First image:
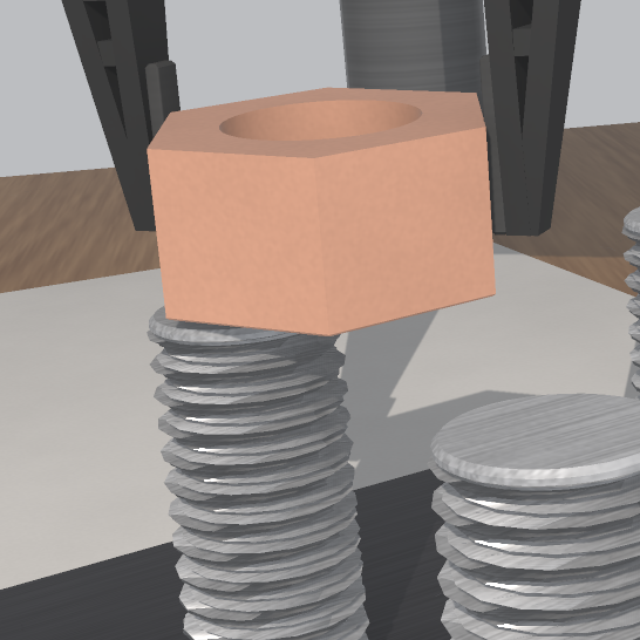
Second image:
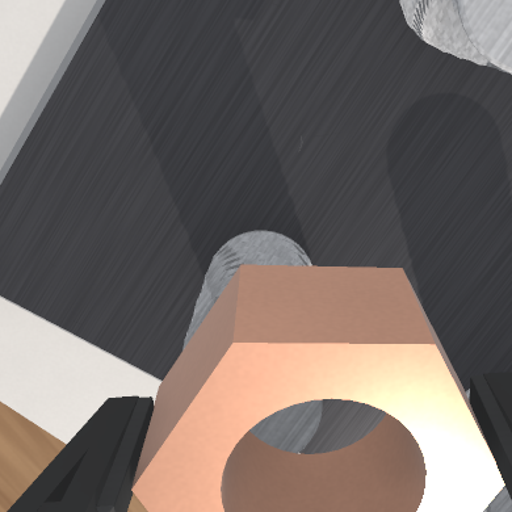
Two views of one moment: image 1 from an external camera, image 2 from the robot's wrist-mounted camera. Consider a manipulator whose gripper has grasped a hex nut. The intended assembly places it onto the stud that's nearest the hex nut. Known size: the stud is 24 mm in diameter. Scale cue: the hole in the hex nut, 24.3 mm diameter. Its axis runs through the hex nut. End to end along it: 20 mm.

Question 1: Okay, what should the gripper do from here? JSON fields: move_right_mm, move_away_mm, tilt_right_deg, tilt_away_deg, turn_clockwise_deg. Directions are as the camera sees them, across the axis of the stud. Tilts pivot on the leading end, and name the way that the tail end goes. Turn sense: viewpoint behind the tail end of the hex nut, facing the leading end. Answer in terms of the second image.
{"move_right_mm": -10.0, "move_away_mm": 5.6, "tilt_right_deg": -2, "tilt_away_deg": -3, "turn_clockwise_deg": 0}
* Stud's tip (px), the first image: (243, 306)
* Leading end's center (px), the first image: (335, 281)
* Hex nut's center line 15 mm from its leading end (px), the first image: (325, 163)
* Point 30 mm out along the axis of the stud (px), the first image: (218, 63)
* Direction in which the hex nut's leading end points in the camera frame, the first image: [0.05, 0.96, 0.27]
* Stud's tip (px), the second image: (246, 409)
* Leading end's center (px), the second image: (314, 385)
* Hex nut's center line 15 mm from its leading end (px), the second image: (322, 455)
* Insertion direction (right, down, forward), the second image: [-0.07, -0.28, 0.96]
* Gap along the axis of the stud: 0.0022 m
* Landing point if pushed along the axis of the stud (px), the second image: (314, 377)
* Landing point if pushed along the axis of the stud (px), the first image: (336, 299)
